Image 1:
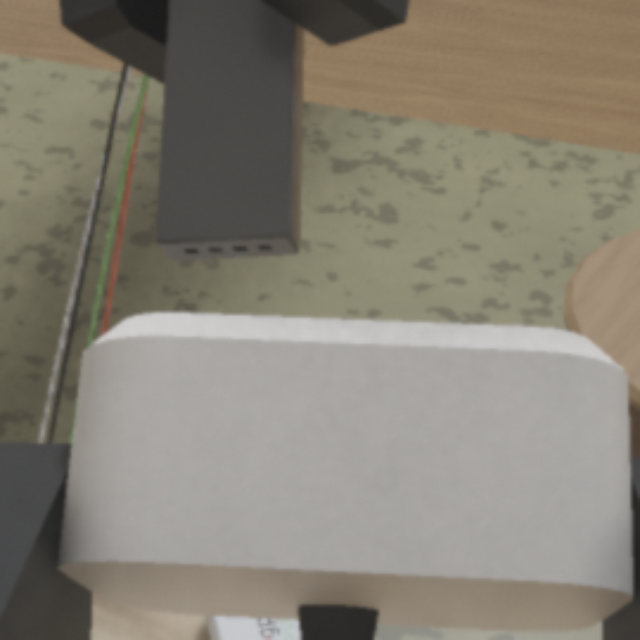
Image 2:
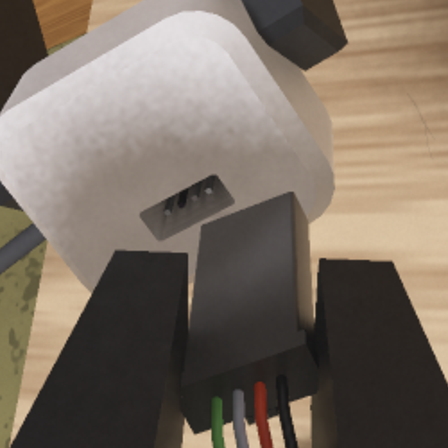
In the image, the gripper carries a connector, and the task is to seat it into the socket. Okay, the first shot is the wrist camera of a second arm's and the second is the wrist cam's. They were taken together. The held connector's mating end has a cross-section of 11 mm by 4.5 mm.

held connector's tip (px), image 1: (228, 249)
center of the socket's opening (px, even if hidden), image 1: (348, 392)
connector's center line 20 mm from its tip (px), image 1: (236, 27)
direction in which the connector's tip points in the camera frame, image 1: [-0.01, 0.93, -0.36]
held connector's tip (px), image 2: (254, 223)
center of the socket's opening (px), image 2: (186, 208)
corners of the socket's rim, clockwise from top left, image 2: (137, 213), (215, 172), (236, 202), (159, 242)
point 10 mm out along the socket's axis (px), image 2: (177, 255)
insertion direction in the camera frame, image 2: [0.08, -0.39, 0.92]
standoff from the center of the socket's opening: 11 mm
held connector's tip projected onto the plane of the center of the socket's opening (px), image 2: (259, 172)
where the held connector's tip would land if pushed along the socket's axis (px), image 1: (216, 387)

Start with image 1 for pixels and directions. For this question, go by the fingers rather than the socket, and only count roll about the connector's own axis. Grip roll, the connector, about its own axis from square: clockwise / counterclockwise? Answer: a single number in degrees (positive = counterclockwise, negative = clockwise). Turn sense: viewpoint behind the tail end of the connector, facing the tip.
26

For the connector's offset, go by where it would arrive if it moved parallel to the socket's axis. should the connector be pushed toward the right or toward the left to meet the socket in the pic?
toward the right

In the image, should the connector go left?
No

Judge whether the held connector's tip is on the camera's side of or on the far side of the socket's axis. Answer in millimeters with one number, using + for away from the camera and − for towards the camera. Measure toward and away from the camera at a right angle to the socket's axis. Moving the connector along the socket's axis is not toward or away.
1

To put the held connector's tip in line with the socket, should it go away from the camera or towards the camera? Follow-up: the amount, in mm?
towards, 1 mm

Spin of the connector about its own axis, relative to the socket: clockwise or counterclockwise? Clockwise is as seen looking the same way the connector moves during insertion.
clockwise

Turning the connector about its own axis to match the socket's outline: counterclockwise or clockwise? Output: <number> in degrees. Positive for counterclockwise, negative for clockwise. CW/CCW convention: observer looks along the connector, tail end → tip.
8
